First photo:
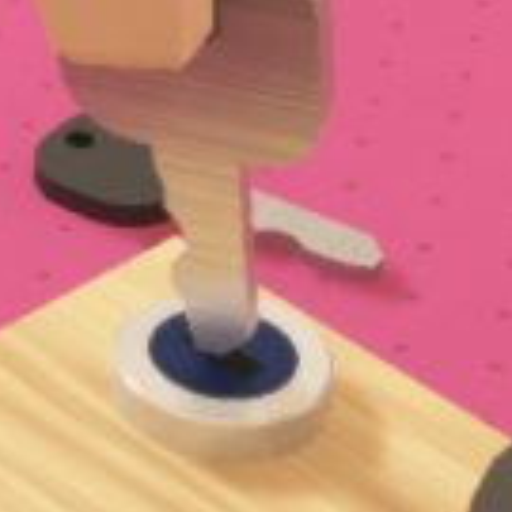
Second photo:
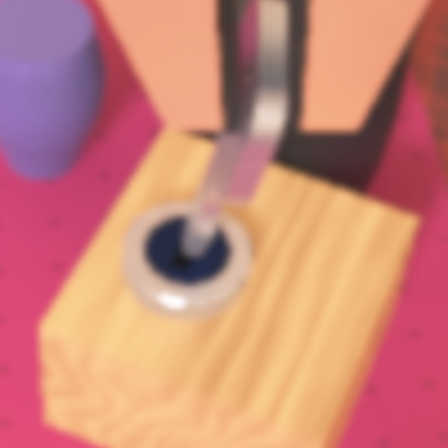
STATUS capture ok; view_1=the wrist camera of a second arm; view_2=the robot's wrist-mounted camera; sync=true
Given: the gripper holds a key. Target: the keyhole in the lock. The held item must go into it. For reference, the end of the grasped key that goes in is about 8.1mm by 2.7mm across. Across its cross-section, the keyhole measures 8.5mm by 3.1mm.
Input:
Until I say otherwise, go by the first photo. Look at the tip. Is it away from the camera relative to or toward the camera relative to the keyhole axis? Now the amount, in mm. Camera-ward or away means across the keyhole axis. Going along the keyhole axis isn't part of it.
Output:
0.4 mm toward
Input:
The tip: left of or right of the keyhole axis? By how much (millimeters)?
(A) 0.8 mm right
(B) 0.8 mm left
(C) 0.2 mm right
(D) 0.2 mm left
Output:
B
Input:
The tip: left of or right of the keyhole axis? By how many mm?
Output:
0.8 mm left
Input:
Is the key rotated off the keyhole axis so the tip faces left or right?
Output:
right
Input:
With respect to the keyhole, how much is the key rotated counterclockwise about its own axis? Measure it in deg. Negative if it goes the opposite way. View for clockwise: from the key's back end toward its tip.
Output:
23
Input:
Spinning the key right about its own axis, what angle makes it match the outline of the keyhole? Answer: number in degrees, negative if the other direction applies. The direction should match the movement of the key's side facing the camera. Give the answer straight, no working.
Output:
-23
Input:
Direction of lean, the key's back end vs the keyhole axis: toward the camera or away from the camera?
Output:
toward
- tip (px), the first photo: (214, 342)
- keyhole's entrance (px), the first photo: (223, 352)
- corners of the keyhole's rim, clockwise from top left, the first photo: (178, 337), (200, 325), (268, 368), (245, 381)
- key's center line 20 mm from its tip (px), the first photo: (202, 179)
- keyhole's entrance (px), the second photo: (187, 249)
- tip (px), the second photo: (191, 248)
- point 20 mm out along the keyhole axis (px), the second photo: (194, 167)
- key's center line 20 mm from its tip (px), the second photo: (221, 173)
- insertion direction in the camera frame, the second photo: [-0.08, 0.65, 0.75]
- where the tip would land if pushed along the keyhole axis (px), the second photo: (191, 253)
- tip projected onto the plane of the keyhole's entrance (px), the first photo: (213, 354)
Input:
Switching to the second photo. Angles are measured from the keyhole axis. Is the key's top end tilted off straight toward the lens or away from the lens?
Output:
Toward the lens, 3 degrees.
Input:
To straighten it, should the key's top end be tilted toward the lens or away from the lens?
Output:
Away from the lens, 3 degrees.
